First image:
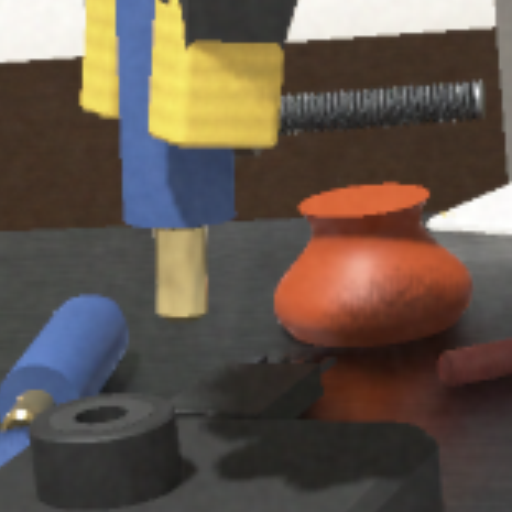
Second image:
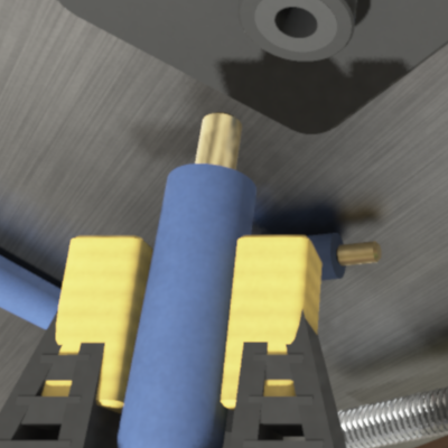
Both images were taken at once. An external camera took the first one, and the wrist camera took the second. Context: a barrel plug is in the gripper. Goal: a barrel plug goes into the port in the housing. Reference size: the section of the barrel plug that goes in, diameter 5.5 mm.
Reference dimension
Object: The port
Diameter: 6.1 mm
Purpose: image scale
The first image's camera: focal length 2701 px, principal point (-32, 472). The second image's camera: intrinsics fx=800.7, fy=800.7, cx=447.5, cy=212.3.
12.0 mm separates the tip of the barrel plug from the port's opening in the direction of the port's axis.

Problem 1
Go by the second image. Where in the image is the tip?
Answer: (223, 119)
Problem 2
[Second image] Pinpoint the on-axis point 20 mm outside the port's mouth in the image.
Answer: (278, 131)
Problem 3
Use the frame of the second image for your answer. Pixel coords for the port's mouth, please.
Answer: (296, 22)
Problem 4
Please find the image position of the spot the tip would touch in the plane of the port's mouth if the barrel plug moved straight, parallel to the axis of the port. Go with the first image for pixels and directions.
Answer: (195, 423)
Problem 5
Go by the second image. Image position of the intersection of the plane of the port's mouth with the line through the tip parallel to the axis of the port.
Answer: (236, 58)
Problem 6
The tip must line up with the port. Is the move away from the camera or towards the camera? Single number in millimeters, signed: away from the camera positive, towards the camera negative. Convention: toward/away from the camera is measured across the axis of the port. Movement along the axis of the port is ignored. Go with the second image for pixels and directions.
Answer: -10
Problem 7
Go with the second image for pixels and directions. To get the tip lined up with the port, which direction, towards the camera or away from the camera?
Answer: towards
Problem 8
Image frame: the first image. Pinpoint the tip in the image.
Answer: (183, 318)
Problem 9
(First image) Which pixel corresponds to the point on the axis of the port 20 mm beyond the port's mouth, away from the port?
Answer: (78, 242)
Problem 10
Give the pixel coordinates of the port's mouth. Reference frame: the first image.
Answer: (101, 415)
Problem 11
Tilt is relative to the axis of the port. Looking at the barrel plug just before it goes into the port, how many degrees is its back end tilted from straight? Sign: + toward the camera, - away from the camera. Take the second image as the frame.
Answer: -5°
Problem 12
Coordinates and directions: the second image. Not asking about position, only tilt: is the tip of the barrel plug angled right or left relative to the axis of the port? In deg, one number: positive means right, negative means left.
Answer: -2
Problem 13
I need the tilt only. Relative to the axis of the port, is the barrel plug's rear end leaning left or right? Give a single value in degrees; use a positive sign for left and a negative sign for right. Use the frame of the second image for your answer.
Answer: -2
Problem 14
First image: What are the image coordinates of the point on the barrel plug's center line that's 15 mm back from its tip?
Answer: (178, 180)
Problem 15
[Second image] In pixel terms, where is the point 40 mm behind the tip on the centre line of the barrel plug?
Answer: (178, 395)
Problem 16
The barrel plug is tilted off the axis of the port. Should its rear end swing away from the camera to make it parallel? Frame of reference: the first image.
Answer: no
